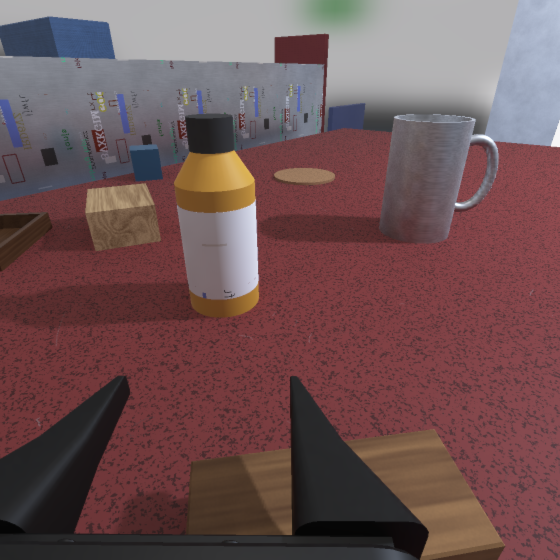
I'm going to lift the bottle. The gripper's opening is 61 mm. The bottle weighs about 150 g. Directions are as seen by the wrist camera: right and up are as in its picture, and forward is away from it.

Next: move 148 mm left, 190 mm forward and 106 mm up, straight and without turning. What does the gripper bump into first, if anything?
Nothing
